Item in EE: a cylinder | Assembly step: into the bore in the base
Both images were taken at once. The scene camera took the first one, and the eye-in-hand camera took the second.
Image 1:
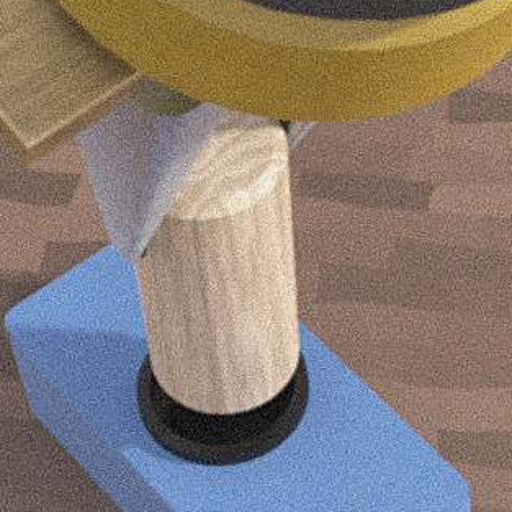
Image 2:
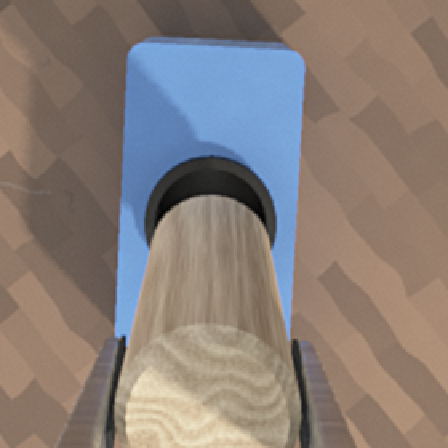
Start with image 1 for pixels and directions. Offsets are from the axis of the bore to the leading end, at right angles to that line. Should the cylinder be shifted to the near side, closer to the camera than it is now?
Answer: No
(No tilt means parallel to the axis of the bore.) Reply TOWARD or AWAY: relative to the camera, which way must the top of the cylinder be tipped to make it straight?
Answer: AWAY
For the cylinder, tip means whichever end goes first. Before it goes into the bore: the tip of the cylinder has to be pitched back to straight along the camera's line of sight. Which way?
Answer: Toward the lens
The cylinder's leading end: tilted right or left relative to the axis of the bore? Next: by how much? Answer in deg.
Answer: Left, 1°
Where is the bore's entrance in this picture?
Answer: [222, 383]
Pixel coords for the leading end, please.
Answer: [225, 355]
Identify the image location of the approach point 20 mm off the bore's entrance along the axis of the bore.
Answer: [212, 325]
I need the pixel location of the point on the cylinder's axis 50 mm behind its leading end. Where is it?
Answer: [207, 198]
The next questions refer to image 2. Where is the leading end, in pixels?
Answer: [210, 250]
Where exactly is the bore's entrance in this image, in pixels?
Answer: [210, 224]
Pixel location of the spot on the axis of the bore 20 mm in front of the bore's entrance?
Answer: [209, 252]
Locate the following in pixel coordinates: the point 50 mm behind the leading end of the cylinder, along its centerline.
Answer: [208, 365]
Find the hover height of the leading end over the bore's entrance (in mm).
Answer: 12.1 mm
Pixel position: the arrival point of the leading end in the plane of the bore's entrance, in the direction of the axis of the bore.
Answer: [211, 233]
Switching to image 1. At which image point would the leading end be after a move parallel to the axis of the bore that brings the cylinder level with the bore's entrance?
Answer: [231, 389]
